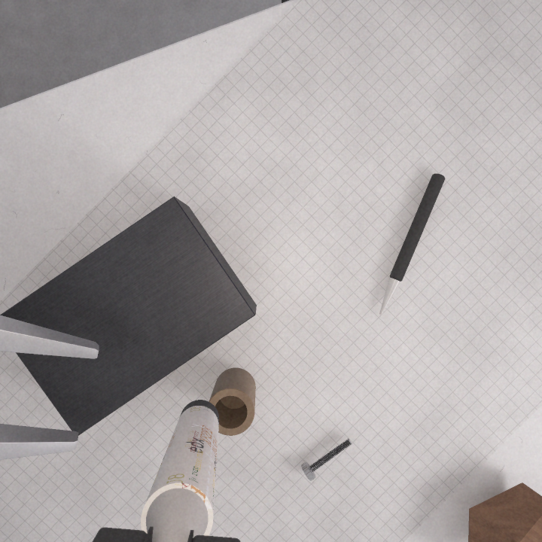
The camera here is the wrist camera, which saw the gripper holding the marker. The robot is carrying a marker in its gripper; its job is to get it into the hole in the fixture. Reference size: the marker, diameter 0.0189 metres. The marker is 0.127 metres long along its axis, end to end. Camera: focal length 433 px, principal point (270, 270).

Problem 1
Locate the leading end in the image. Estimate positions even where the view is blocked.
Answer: (199, 418)
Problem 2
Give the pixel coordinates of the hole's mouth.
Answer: (230, 412)
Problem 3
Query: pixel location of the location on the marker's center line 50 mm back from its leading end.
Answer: (191, 455)
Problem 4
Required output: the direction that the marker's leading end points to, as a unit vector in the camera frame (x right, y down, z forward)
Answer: [-0.10, 0.07, 0.99]
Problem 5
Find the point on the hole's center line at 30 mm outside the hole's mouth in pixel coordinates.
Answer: (226, 433)
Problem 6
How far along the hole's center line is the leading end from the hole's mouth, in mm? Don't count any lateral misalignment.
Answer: 43 mm
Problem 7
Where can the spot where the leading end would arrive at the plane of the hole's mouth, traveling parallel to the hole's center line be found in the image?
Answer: (210, 391)
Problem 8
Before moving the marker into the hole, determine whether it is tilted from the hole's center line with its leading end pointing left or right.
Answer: left
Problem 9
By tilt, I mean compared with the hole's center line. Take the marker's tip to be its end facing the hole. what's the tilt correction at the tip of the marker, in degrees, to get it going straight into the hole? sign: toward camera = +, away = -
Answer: +7°
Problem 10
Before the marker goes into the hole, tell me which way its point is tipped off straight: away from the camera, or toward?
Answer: Away
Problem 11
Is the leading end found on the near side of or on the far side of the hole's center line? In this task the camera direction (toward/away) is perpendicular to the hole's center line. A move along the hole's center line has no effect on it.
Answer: near side
